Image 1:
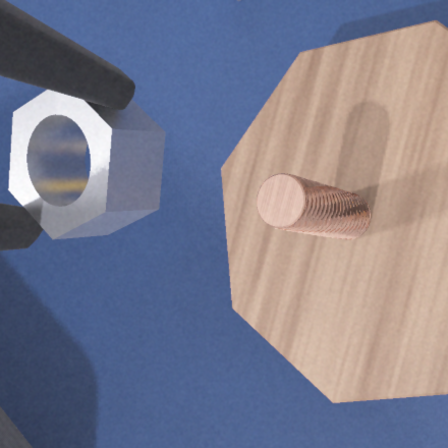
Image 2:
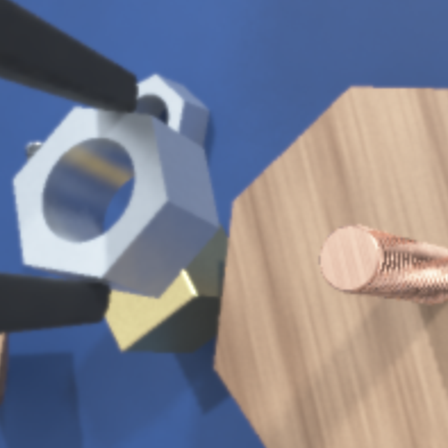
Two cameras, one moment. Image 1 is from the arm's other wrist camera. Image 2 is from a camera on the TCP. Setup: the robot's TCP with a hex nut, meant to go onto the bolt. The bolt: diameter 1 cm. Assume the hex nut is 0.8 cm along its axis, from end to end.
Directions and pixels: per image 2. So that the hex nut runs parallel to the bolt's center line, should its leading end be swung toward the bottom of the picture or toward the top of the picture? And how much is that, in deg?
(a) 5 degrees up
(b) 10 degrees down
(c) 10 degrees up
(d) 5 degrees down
c
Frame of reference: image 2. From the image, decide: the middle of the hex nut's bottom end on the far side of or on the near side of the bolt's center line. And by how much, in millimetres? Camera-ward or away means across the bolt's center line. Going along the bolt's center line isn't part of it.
near side, 0.2 mm
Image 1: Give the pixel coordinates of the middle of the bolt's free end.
(279, 200)
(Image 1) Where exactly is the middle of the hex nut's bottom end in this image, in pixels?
(115, 161)
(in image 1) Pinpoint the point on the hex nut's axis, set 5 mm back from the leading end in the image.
(82, 161)
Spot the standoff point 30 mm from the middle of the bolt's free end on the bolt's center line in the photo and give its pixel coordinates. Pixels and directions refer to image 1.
(172, 176)
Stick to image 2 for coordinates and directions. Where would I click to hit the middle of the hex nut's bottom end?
(146, 218)
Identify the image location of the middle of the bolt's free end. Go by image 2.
(348, 258)
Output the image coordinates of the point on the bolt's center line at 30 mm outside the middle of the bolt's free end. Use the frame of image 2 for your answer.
(214, 231)
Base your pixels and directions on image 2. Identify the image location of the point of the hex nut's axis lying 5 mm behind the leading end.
(113, 201)
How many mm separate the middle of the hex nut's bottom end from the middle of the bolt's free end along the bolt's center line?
41.3 mm
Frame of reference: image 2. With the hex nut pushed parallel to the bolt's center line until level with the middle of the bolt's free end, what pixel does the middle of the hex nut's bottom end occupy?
(349, 258)
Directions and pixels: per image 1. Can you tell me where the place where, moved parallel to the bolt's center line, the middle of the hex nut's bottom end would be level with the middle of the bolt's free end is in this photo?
(279, 199)
